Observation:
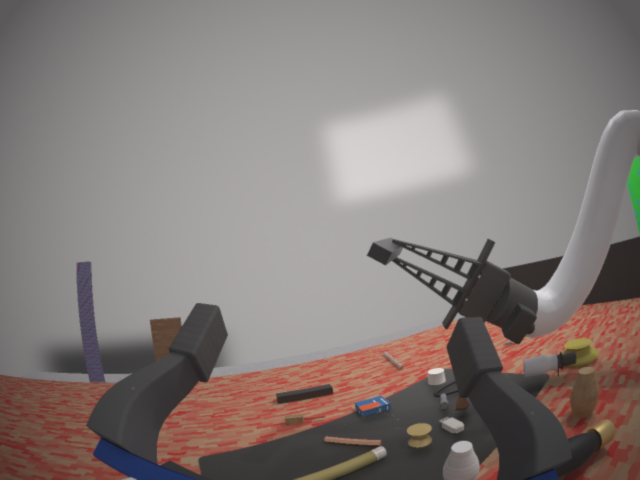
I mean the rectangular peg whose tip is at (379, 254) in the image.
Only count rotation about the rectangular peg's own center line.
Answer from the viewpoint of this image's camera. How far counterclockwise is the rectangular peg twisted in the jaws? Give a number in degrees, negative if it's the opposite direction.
0
